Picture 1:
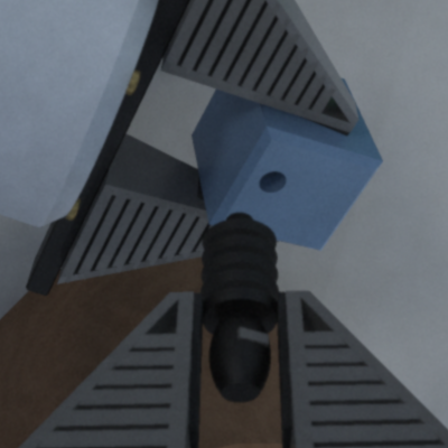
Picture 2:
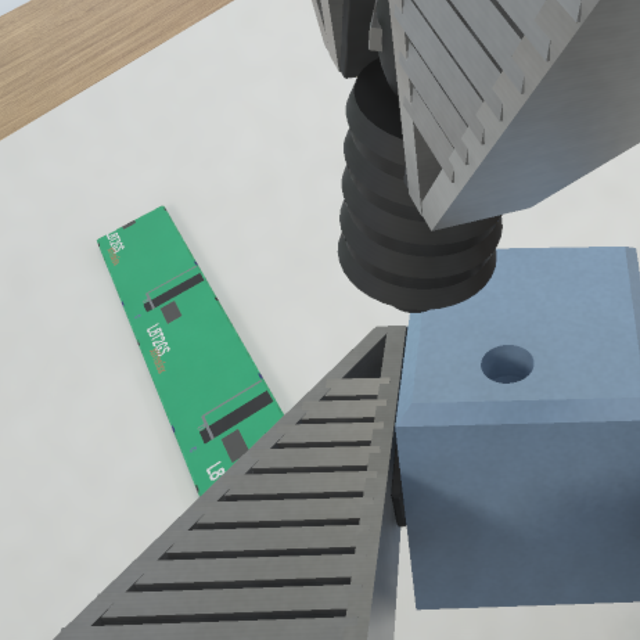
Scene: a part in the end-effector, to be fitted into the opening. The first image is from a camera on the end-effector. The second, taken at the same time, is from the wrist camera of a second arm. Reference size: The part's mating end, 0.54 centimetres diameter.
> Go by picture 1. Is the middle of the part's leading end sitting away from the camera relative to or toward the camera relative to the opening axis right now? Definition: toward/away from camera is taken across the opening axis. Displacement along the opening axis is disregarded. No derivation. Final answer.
Toward
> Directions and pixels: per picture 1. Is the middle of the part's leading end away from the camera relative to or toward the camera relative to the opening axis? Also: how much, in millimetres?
16.3 mm toward
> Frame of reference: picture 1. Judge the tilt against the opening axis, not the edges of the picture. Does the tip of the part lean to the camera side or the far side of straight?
It leans to the camera side, by 3.8°.
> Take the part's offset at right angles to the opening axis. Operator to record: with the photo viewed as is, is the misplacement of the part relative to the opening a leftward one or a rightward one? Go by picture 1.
Leftward
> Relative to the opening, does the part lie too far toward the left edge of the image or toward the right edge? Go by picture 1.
It lies too far toward the left edge.
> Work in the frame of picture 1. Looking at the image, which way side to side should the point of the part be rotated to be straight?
Left
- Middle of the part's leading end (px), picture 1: x=239, y=221
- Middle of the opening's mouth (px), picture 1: x=272, y=182
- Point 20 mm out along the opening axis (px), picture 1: x=291, y=245
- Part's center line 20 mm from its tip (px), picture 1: x=239, y=312
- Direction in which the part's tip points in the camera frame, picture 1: [-0.04, -0.70, 0.71]
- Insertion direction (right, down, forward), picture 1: [-0.20, -0.62, 0.76]
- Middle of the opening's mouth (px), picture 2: x=507, y=363
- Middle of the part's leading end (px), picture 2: x=413, y=291
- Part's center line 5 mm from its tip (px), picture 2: x=418, y=251
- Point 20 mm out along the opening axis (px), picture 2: x=503, y=226
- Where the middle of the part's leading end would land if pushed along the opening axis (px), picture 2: x=431, y=484
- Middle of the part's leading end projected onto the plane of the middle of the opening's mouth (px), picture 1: x=219, y=136
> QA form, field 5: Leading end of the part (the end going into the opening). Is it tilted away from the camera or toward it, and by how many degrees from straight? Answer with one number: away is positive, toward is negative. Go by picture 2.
6.4°
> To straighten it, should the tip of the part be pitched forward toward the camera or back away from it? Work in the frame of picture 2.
The tip should be pitched forward toward the camera.
